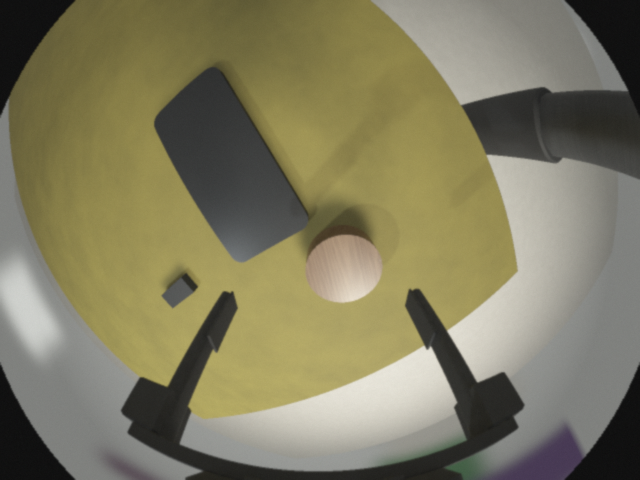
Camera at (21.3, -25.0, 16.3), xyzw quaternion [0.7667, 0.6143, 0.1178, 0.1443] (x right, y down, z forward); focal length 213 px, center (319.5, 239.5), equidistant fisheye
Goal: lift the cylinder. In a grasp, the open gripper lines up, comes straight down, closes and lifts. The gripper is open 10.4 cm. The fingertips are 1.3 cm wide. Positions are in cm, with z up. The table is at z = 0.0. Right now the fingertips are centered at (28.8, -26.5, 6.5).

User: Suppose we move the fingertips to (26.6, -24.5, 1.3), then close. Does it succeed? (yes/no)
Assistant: no

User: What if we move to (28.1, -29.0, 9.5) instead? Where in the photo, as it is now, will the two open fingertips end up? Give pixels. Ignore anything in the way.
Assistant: (178, 324) and (378, 334)

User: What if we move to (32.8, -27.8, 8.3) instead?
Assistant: (237, 363) and (394, 362)

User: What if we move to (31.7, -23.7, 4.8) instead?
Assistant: (294, 311) and (432, 303)

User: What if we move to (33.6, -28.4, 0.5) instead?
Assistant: (258, 304) and (367, 303)

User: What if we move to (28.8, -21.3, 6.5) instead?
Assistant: (319, 286) and (474, 276)

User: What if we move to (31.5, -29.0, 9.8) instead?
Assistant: (206, 368) and (380, 375)

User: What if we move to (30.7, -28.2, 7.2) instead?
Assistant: (223, 331) and (384, 333)
